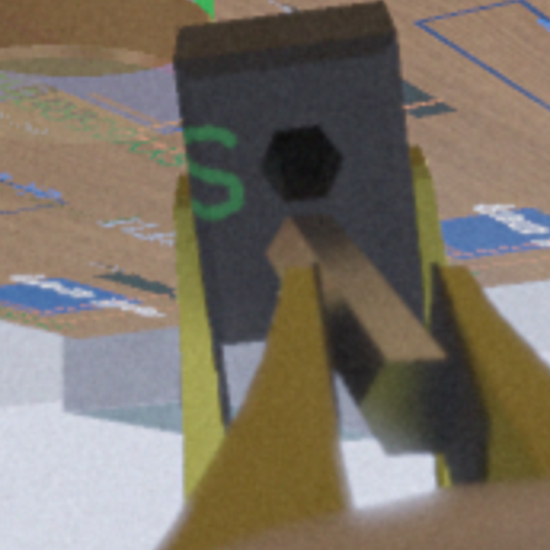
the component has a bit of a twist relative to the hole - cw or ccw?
cw
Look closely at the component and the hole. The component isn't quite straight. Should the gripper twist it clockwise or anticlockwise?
anticlockwise
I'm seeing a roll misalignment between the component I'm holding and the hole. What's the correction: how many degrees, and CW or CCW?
7° CCW
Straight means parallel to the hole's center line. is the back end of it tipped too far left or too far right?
right
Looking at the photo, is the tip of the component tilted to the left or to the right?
To the left.
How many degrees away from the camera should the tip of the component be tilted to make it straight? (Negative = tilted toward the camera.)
-3°
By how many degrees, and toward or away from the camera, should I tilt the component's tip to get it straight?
3 degrees, toward the camera.
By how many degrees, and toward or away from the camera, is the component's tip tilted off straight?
3 degrees, away from the camera.
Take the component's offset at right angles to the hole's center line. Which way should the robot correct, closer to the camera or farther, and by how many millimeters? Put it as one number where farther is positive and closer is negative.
-4 mm
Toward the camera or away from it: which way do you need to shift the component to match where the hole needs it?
Toward
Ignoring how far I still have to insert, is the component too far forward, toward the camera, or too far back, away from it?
It's too far back.
